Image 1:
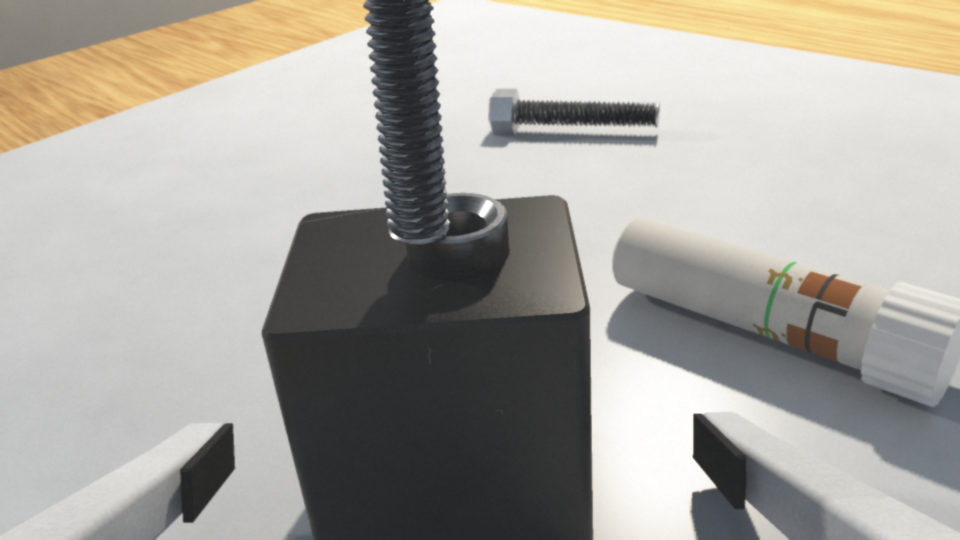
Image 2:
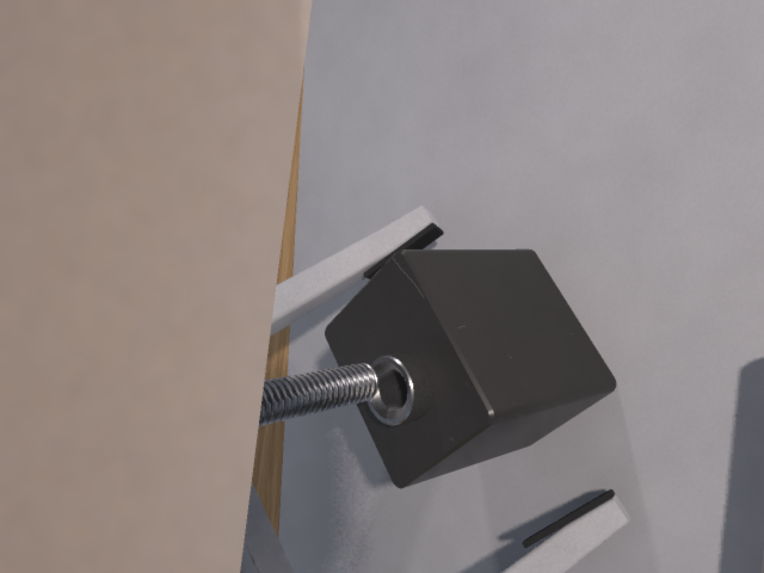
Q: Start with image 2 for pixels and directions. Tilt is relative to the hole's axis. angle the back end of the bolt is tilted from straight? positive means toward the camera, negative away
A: +1.6°

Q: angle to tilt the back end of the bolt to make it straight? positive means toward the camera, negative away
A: -1.6°

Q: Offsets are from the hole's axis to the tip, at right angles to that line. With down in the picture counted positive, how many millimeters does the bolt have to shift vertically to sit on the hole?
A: 3.2 mm

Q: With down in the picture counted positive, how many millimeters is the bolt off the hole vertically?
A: -3.2 mm

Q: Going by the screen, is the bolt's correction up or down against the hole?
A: The correction is down on the screen.

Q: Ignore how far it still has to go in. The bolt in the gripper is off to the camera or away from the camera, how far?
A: Away from the camera, 6.9 mm.
